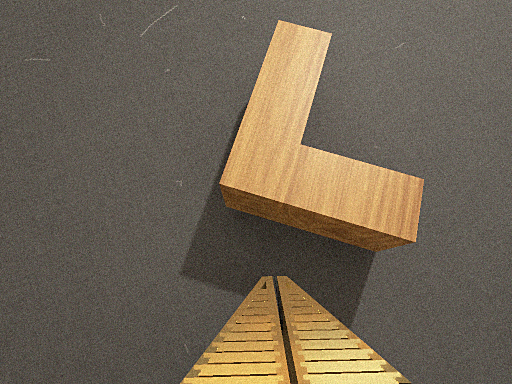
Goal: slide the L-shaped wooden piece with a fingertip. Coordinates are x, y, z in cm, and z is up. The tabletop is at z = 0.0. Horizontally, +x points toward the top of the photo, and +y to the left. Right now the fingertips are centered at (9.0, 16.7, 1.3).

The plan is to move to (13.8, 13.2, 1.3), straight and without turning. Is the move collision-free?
No

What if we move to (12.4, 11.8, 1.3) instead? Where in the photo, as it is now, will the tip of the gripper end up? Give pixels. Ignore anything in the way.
(384, 202)

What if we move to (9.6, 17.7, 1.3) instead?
(251, 268)
